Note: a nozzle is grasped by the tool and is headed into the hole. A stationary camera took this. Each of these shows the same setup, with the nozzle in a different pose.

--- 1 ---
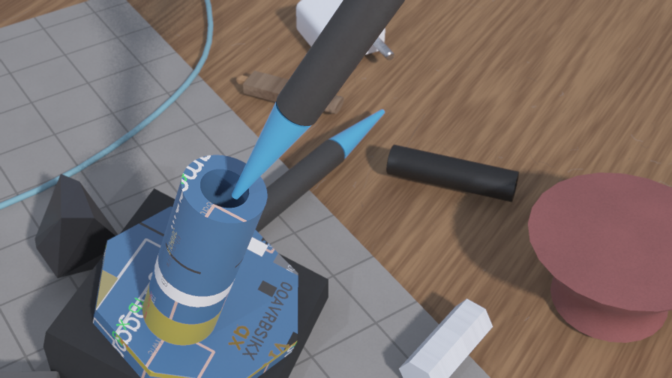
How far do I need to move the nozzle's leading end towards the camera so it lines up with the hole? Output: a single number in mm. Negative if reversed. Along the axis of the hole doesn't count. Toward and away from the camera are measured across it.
-2.2

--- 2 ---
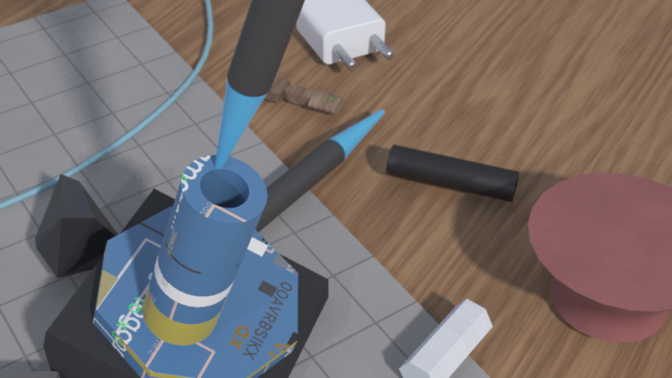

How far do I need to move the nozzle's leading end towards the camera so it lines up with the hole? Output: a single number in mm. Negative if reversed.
+6.6

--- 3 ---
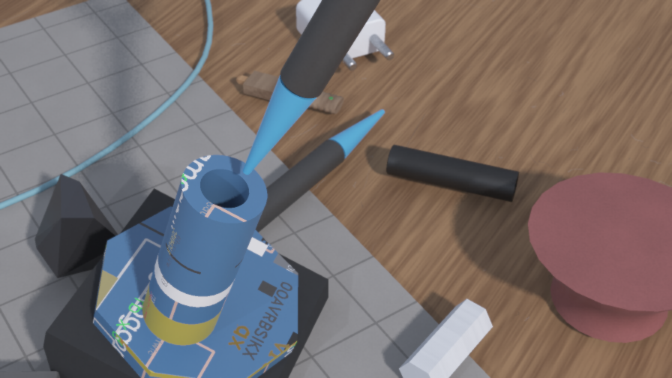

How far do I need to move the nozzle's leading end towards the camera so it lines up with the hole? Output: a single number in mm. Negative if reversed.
+2.3

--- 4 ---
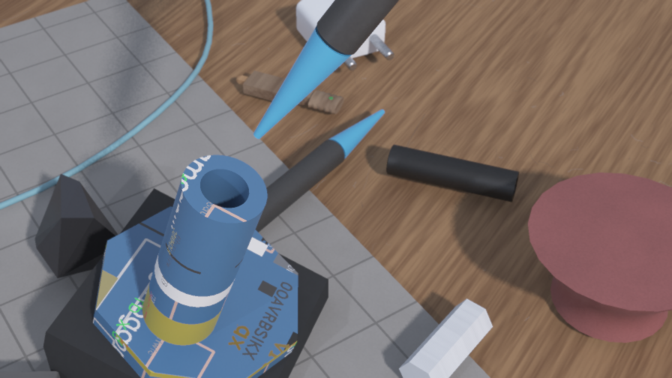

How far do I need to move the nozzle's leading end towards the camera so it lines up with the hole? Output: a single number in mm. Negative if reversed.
-0.9
